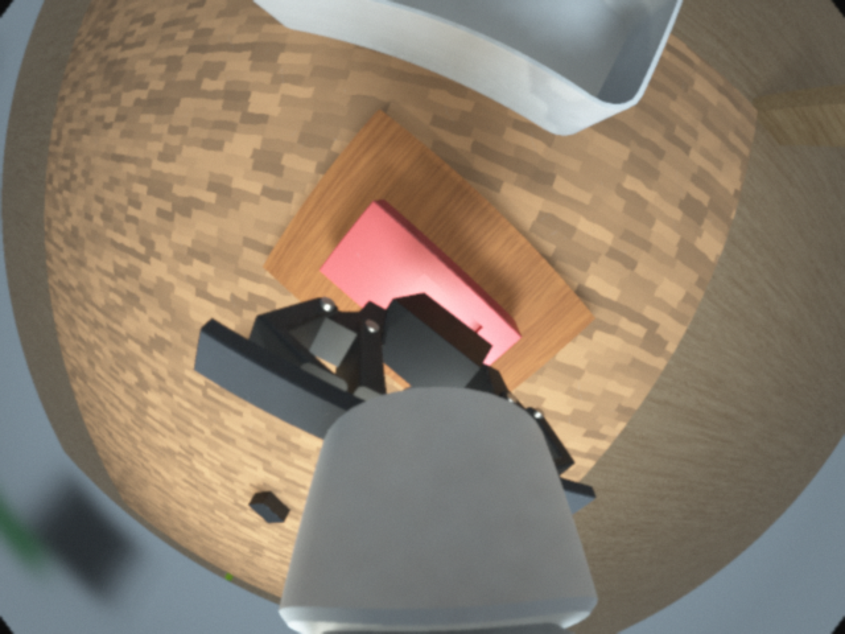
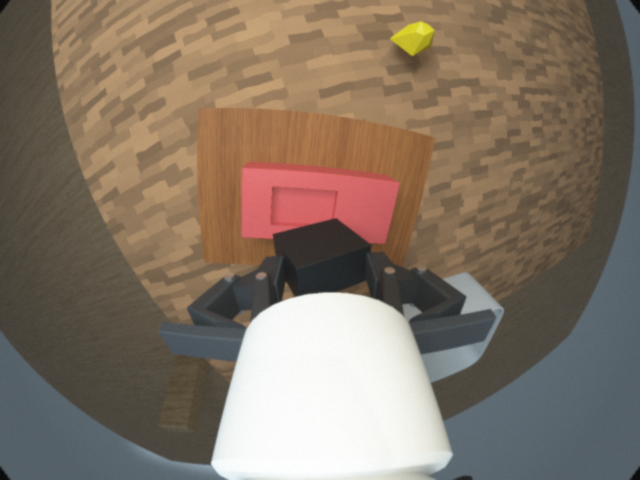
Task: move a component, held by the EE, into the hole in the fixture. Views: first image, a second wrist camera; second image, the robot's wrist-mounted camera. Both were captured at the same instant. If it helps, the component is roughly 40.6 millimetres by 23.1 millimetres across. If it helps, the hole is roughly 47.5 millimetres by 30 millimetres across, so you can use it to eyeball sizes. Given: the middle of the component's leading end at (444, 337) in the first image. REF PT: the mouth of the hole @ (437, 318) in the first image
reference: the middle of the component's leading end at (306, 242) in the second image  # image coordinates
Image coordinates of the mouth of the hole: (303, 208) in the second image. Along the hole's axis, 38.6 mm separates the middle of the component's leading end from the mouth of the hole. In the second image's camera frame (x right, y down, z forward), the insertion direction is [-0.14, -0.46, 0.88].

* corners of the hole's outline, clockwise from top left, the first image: (424, 273), (483, 327), (448, 359), (390, 309)
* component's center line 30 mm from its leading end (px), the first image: (423, 352)
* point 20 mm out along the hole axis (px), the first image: (434, 332)
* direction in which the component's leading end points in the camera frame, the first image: [0.33, -0.14, 0.93]
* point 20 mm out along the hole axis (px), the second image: (306, 218)
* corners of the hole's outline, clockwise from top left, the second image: (272, 186), (338, 191), (332, 228), (270, 225)
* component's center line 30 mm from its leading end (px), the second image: (330, 269)
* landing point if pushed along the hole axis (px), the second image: (301, 218)
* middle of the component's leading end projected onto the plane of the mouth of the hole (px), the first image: (447, 309)

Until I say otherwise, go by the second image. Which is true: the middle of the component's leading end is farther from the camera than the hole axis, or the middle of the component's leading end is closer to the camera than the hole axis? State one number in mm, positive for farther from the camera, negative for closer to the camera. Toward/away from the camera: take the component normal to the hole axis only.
7.6

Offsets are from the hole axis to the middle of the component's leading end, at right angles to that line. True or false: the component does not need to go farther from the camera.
True

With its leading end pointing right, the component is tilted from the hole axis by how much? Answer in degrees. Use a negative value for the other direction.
-17.7

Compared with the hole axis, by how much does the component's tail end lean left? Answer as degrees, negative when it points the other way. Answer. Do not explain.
-17.7

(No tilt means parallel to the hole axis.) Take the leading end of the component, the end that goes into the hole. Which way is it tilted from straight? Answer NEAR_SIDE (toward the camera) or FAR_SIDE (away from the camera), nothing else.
NEAR_SIDE

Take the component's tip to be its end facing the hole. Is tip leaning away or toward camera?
toward

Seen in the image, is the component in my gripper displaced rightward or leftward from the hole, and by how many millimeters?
Leftward, 2.8 mm

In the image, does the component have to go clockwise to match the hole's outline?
Yes.
